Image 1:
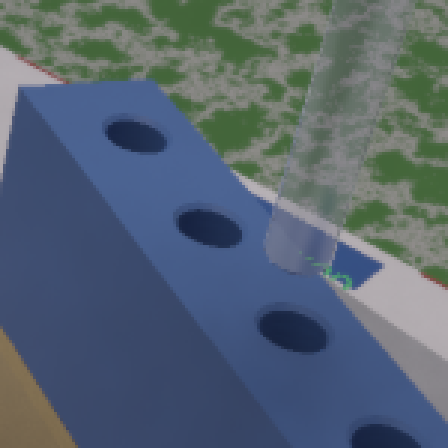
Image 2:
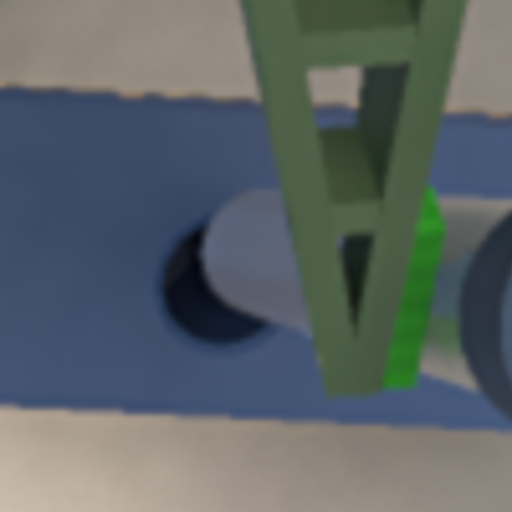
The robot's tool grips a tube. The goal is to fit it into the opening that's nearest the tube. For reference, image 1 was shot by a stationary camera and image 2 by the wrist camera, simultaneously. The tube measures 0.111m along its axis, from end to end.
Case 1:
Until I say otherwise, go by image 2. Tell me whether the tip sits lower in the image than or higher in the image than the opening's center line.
Higher
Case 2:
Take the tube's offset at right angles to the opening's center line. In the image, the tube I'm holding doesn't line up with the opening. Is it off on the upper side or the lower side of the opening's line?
upper
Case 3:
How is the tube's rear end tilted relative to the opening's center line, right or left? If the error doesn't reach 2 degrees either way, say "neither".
Left
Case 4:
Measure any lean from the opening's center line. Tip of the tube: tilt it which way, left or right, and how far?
3° to the left
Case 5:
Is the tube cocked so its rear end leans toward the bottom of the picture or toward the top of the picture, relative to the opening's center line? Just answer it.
Up
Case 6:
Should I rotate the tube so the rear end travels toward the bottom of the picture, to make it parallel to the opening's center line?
Yes
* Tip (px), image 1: (296, 255)
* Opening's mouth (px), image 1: (294, 327)
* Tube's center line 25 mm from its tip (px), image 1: (330, 146)
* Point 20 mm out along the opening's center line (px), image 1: (322, 243)
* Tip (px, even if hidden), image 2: (264, 251)
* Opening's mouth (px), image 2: (225, 285)
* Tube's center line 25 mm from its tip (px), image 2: (315, 261)
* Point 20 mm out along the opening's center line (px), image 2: (269, 307)
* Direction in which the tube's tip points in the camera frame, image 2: [0.01, -0.13, 0.99]
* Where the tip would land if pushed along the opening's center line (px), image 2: (224, 234)
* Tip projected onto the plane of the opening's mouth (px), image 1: (272, 332)
